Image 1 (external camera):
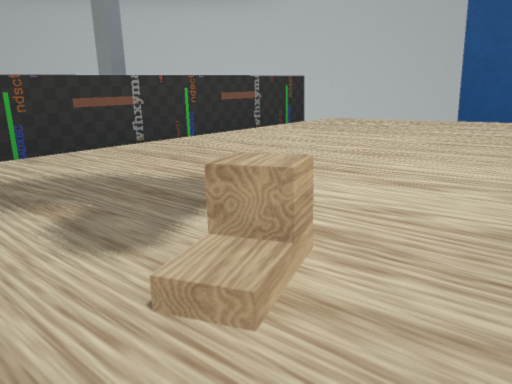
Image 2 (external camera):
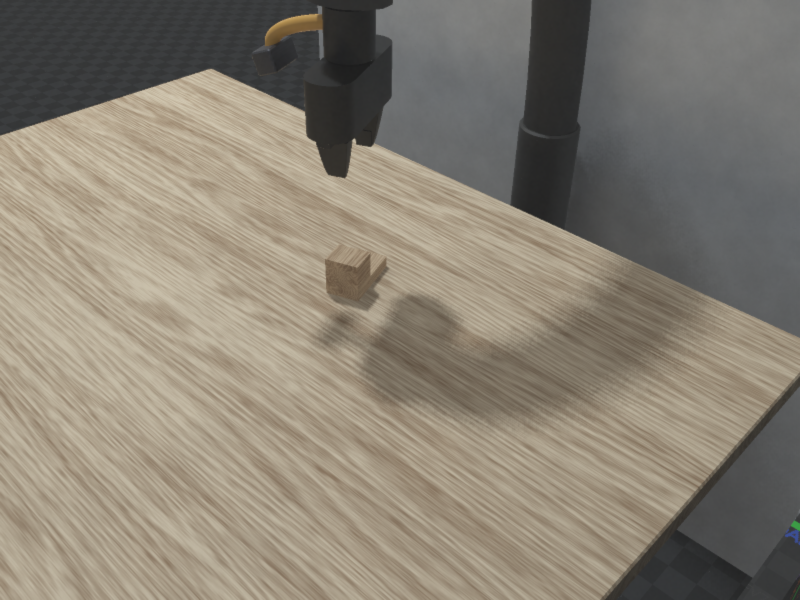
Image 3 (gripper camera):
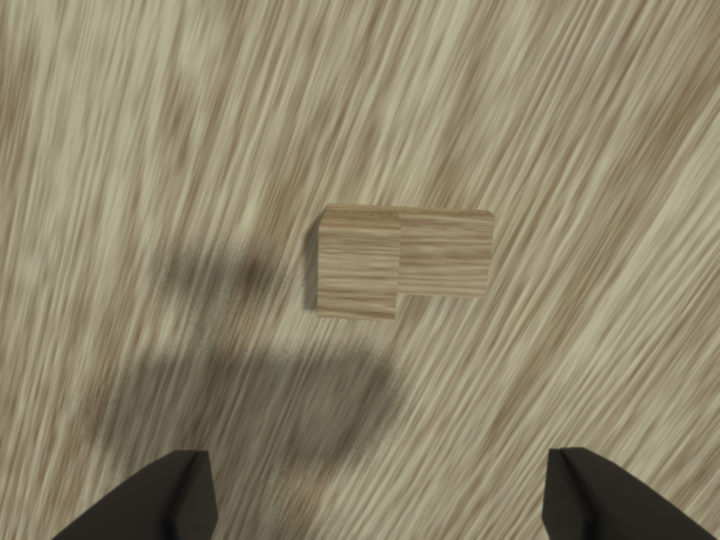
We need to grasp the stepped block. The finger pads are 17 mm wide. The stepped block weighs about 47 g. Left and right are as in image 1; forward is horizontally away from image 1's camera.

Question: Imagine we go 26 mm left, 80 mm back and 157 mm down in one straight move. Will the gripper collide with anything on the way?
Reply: Yes.
